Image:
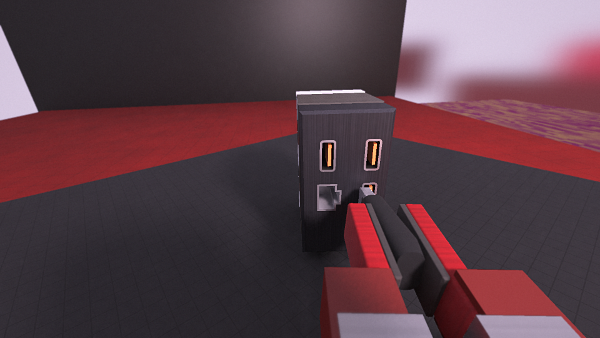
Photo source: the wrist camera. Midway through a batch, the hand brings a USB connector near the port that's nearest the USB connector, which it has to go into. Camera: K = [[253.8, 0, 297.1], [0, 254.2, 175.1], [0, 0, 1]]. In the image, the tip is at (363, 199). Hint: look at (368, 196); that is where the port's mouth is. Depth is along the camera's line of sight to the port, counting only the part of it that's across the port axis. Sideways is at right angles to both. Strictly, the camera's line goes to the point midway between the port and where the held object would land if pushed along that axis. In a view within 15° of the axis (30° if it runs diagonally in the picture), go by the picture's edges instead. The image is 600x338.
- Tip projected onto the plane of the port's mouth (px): (361, 195)
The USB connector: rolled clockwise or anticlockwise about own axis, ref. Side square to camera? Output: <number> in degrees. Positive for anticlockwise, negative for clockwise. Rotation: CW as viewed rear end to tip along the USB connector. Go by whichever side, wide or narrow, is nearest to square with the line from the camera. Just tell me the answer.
-35
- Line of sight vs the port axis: 33 deg
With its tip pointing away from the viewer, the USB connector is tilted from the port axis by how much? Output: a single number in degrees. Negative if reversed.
4
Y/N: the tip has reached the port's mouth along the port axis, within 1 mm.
No
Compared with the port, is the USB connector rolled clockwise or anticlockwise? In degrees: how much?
2 deg clockwise
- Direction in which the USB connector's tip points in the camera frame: [-0.02, -0.32, 0.95]
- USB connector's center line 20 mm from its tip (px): (377, 221)
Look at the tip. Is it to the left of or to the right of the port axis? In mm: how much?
2.7 mm left
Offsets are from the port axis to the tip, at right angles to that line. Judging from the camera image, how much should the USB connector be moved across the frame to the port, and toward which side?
2.7 mm toward the right
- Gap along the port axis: 3.6 mm
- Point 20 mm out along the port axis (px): (382, 221)
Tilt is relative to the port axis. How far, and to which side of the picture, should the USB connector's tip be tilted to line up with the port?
3° to the right
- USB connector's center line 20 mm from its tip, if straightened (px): (376, 225)
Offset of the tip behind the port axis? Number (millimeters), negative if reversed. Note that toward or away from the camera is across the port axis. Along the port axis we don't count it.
-2.1
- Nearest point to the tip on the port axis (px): (370, 200)
